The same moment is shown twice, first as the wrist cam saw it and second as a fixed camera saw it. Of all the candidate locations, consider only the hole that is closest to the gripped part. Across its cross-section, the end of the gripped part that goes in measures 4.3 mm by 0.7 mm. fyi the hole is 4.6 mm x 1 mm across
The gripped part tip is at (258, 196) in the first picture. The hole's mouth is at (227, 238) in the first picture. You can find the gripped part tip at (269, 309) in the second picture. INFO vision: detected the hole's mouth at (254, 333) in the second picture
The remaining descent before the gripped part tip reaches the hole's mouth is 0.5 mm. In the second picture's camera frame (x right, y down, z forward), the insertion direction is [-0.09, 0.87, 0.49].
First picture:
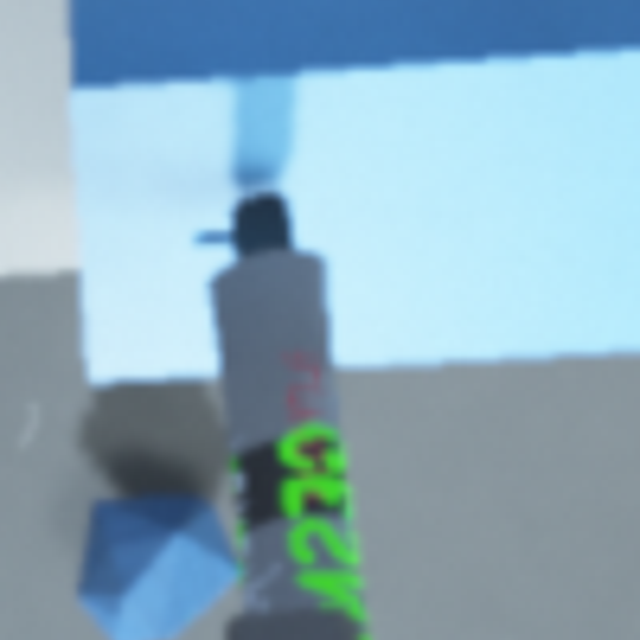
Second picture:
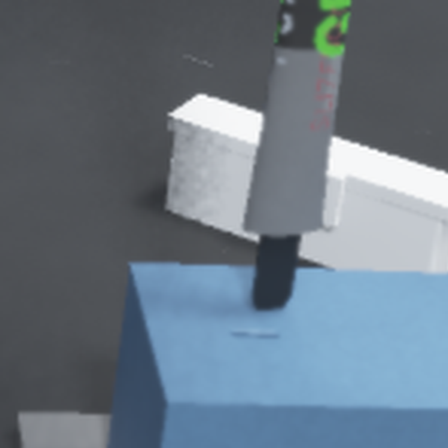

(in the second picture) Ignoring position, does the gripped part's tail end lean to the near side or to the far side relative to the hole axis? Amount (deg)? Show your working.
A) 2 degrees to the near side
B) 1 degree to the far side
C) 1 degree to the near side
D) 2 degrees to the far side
If it were straight, the gripped part would be seen about 61° from end-on
It's seen about 63° from end-on
Its tail end leans 63 - 61 = 2° to the far side, so its leading end points to the near side
Answer: D
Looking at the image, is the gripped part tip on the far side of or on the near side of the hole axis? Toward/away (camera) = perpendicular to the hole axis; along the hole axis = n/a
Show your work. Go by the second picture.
The second picture: leading end at (269, 309), hole at (254, 333)
The first picture: leading end at (258, 196), hole at (227, 238)
Let g be the gap along the axis, d the offset away from the second picture's camera, and s the offset to the right in the second picture
s ≈ 1.0 mm
In the second picture it looks 2.6 mm out along the axis: 0.87 g + 0.5 d = 2.6
In the first picture it looks -2.6 mm out along the axis: 0.62 g - 0.74 d + 0.25 s = -2.6
Solving: g = 0.5 mm, d = 4.3 mm
Answer: far side
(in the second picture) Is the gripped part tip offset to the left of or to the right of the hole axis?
right
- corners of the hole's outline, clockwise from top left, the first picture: (194, 234), (260, 230), (260, 241), (195, 245)
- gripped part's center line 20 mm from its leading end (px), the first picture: (278, 381)
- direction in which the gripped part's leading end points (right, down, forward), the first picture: [0.04, -0.70, 0.71]
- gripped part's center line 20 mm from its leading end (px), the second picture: (298, 116)
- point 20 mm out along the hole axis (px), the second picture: (285, 143)
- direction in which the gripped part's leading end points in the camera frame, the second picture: [-0.08, 0.89, 0.45]
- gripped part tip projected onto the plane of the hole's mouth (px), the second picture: (269, 313)
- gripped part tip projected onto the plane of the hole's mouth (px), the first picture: (257, 191)
